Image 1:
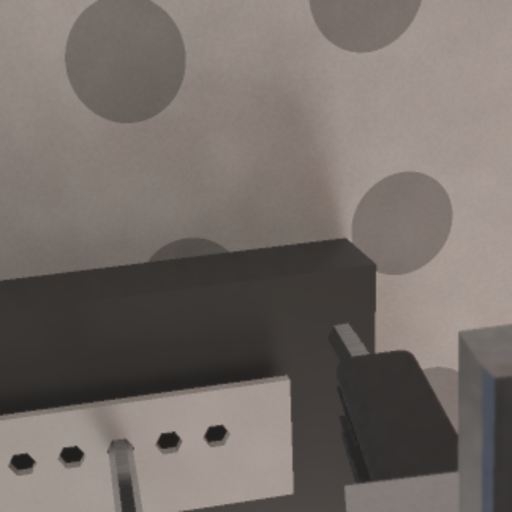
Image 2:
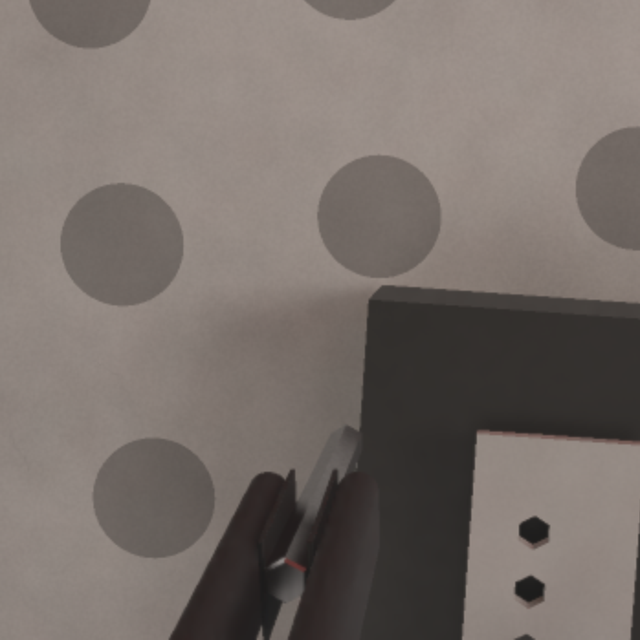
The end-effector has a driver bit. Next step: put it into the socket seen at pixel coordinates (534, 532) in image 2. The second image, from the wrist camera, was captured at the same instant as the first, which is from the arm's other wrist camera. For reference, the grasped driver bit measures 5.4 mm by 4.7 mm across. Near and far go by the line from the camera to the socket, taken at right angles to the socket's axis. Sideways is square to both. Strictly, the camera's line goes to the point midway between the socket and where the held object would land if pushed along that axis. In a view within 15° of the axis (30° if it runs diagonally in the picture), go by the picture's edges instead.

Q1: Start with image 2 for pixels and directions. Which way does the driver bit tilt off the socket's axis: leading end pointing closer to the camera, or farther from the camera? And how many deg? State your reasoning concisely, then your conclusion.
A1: If it were straight, the driver bit would be seen about 18° from end-on
It's seen about 22° from end-on
Its rear end leans 22 - 18 = 4° farther from the camera, so its leading end points closer to the camera
So: Closer, 4 degrees
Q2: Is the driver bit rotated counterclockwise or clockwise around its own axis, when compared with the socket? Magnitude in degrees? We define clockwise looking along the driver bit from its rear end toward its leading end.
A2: Counterclockwise, 4 degrees
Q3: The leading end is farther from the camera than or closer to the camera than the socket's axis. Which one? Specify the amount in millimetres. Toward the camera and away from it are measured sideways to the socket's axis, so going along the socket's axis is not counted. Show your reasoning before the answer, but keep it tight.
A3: Image 2: leading end at (347, 440), socket at (534, 532)
Image 1: leading end at (341, 335), socket at (216, 436)
Let g be the gap along the axis, d the offset away from image 2's camera, and s the offset to the right in image 2
s ≈ -32.9 mm
In image 2 it looks -16.1 mm out along the axis: 0.37 g + 0.9 d + 0.23 s = -16.1
In image 1 it looks -9.9 mm out along the axis: 0.52 g - 0.25 d + 0.82 s = -9.9
Solving: g = 23.6 mm, d = -19.2 mm
So: Closer, 19.2 mm
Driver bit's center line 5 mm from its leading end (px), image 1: (348, 346)
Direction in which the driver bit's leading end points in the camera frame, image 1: [-0.08, -0.44, 0.89]
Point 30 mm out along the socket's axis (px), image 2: (542, 611)
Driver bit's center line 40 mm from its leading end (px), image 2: (290, 569)
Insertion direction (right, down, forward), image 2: [0.00, -0.04, 1.00]
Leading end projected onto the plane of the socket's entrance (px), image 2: (367, 402)
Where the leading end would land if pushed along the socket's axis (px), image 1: (307, 292)
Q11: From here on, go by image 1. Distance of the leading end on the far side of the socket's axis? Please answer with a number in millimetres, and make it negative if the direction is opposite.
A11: -20.8
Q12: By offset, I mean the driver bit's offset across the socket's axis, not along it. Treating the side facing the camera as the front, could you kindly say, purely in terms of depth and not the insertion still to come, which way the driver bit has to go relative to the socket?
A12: Toward the back
